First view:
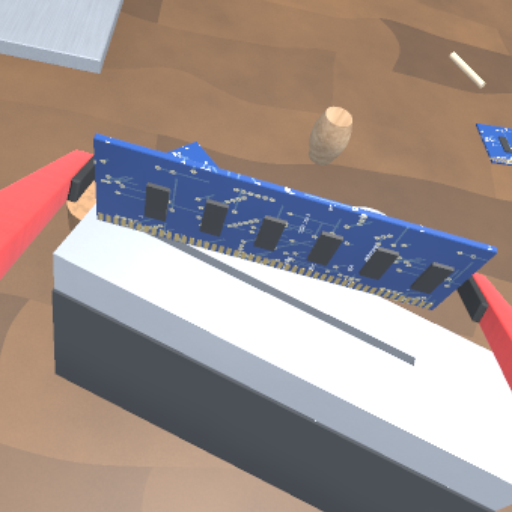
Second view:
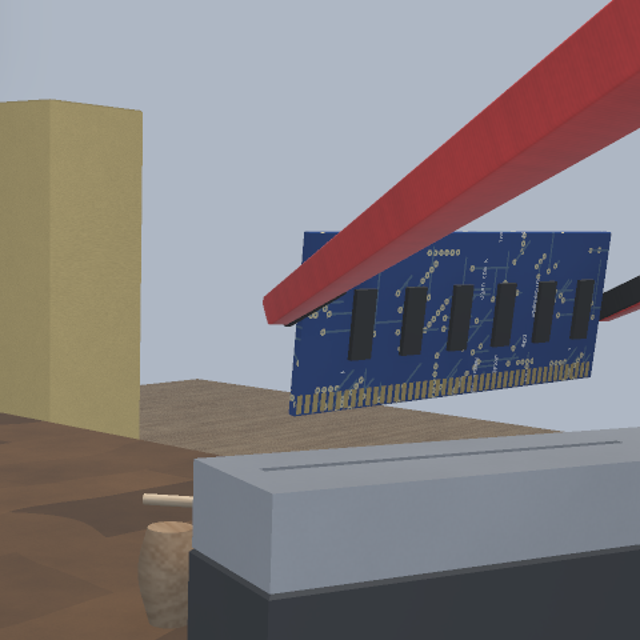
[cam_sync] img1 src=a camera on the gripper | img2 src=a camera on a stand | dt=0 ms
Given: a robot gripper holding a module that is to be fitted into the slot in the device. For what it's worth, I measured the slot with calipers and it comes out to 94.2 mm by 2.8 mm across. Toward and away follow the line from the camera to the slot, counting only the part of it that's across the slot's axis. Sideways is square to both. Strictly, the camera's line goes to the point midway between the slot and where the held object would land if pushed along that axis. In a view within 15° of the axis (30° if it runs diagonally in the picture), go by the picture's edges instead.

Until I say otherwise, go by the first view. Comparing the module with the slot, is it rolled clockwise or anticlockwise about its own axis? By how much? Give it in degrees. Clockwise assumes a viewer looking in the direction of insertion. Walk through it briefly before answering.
Across its bottom, its midline runs from (106, 219) to (424, 305)
Matched to the slot, that would run from (123, 191) to (419, 338)
So it's rolled about 13° anticlockwise
=> Anticlockwise, 13 degrees
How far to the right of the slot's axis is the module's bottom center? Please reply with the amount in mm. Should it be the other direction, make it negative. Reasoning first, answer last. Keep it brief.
Bottom at (269, 263), slot at (265, 287)
Gap along the axis ≈ 13.4 mm
Pushed straight in, it lands at (257, 289)
Its miss has a component of 6.1 px to the left
Scale that way ≈ 3.51 px/mm
Offset = 6.1 / 3.51 = 1.7 mm
=> -1.7
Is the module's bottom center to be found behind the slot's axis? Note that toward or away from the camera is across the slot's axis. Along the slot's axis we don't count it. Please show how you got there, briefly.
The first view: bottom at (269, 263), slot at (265, 287)
The second view: bottom at (457, 394), slot at (456, 454)
Let g be the gap along the axis, d the offset away from the first view's camera, and s the offset to the right in the first view
s ≈ -1.7 mm
In the first view it looks 6.1 mm out along the axis: 0.55 g + 0.84 d + 0.01 s = 6.1
In the second view it looks 12.8 mm out along the axis: 0.98 g + 0.14 d + 0.11 s = 12.8
Solving: g = 13.5 mm, d = -1.5 mm
=> No
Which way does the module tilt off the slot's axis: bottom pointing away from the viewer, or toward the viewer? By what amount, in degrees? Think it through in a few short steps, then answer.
Bottom at (269, 263)
30 mm back along its center line: (297, 204)
If it were straight, that would be at (302, 194)
The difference has a component of 10.5 px toward the viewer
At about 3.23 px/mm, that's 10.5 / 3.23 = 3.3 mm
Its upper end leans asin(3.3 / 30) = 6° that way, so its bottom points away from the viewer
=> Away, 6 degrees
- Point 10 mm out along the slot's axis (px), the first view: (274, 269)
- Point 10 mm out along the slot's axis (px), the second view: (459, 408)
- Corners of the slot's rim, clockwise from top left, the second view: (264, 468), (612, 441), (620, 443), (270, 470)
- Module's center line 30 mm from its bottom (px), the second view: (474, 253)
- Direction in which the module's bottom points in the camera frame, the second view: [-0.09, 0.97, 0.23]
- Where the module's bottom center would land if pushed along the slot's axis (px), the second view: (454, 456)
